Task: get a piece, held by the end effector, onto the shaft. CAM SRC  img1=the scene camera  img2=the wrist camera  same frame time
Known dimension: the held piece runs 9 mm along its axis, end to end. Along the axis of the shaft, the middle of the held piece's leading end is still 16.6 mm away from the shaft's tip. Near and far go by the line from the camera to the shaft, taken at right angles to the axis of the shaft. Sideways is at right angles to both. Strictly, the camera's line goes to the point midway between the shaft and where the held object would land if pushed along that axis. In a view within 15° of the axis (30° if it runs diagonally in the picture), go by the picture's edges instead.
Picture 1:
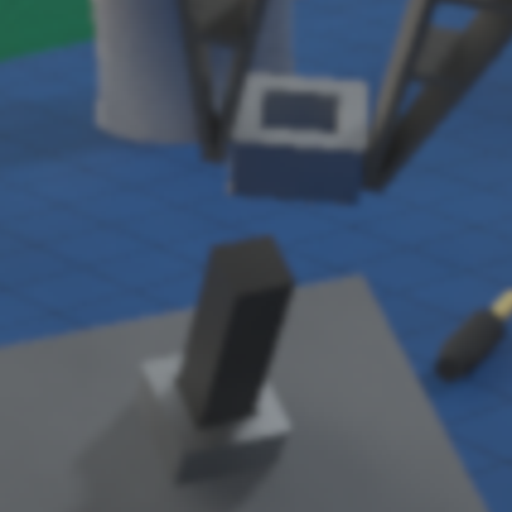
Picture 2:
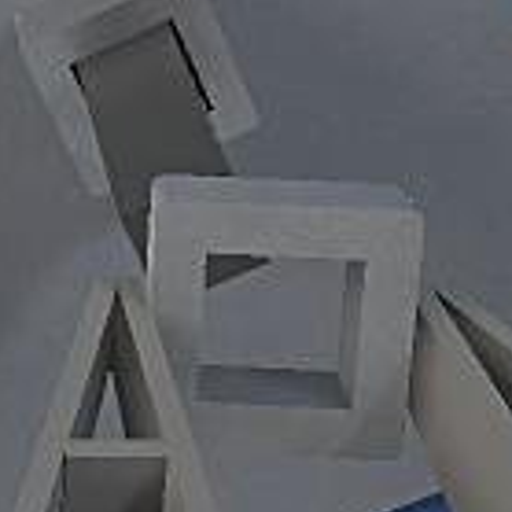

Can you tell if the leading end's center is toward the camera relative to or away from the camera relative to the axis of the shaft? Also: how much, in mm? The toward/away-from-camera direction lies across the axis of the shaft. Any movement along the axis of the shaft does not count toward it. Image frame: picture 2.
Toward, 3 mm
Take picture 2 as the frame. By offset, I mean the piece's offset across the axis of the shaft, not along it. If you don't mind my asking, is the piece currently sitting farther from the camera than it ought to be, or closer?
closer
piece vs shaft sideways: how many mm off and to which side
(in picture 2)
4 mm, right
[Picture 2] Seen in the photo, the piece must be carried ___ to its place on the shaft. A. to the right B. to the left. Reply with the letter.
B
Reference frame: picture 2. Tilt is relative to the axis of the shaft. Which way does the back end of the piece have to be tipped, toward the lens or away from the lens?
Away from the lens
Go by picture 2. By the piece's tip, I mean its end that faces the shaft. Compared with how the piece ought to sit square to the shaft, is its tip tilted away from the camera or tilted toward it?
Away from the camera
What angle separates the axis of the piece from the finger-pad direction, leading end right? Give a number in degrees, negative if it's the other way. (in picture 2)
7
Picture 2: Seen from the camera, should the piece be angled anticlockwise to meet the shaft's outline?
Yes
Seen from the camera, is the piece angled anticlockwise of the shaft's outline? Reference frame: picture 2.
No
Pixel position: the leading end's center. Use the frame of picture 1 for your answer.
(295, 167)
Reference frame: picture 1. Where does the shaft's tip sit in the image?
(254, 263)
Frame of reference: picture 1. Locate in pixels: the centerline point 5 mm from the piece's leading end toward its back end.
(298, 136)
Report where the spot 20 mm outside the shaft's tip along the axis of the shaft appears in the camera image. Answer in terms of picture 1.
(281, 168)
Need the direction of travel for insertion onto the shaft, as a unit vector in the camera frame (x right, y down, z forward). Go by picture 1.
[-0.15, 0.55, 0.82]
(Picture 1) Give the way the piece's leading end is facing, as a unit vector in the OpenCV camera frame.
[-0.04, 0.75, 0.66]
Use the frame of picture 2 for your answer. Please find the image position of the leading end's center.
(268, 297)
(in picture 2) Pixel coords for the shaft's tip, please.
(194, 240)
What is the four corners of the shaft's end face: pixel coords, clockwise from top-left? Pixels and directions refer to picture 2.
(118, 217), (228, 170), (269, 262), (162, 307)
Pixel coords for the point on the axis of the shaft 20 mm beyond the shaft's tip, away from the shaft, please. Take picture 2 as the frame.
(239, 368)
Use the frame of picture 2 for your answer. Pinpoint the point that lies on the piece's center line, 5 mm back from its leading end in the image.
(274, 316)
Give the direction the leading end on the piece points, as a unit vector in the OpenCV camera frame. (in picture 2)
[0.13, -0.25, 0.96]
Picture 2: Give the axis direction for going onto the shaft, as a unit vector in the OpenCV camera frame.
[0.00, -0.49, 0.87]
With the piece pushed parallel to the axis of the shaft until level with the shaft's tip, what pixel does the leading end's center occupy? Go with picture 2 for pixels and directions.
(228, 196)
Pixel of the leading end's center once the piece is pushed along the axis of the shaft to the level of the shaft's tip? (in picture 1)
(272, 245)
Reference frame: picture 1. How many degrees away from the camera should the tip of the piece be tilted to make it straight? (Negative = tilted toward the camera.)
13°
